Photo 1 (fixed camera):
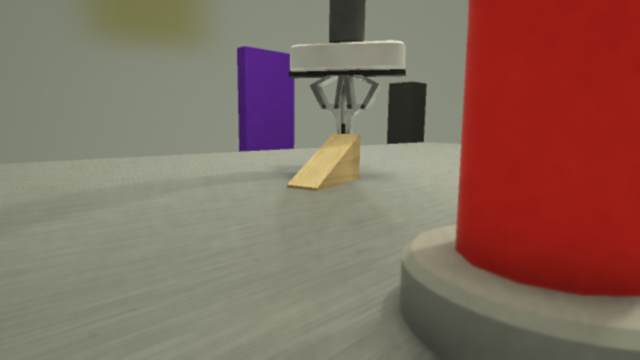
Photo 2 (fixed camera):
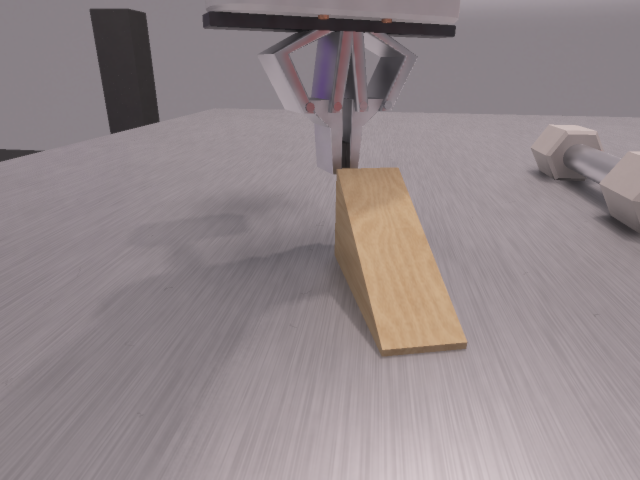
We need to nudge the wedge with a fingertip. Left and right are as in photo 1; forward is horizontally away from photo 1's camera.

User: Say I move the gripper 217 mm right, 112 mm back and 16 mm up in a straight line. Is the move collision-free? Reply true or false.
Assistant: true
